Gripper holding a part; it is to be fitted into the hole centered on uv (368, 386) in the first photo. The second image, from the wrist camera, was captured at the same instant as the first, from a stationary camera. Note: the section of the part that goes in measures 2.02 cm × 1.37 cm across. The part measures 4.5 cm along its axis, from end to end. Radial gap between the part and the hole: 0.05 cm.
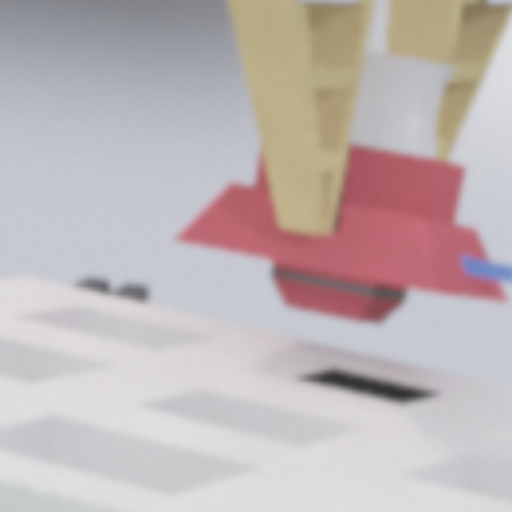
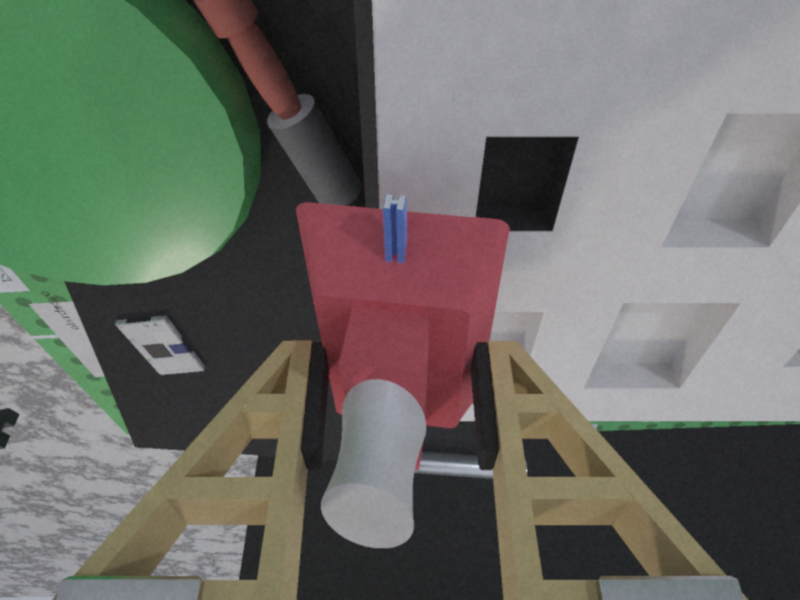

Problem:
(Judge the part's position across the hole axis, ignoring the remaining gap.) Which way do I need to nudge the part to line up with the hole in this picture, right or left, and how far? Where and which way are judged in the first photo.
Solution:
Right, 7.4 mm
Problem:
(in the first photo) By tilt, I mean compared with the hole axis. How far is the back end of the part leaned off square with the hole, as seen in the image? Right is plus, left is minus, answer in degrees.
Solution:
3°
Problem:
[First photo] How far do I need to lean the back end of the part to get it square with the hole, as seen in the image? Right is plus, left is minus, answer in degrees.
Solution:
-3°
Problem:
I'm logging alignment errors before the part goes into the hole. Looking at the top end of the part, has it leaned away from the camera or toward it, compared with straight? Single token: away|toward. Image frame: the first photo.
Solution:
away
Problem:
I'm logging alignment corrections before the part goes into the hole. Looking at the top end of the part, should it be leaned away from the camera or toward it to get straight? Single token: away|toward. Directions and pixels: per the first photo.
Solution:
toward
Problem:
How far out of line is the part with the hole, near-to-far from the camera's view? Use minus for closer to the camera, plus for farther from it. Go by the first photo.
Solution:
+25.5 mm
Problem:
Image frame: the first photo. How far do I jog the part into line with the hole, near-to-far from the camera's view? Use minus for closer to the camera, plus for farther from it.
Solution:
-25.5 mm
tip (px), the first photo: (333, 315)
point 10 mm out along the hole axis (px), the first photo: (375, 326)
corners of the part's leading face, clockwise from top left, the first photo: (285, 307), (310, 309), (380, 324), (357, 322)
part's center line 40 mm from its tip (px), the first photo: (376, 83)
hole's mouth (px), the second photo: (522, 187)
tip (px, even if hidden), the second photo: (408, 283)
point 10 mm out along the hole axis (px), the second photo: (529, 229)
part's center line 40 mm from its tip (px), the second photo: (373, 488)
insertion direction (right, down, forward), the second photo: [0.00, -0.79, 0.62]
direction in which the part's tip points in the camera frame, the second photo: [0.14, -0.78, 0.61]
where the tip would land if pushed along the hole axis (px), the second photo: (408, 258)
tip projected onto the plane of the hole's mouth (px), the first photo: (328, 351)
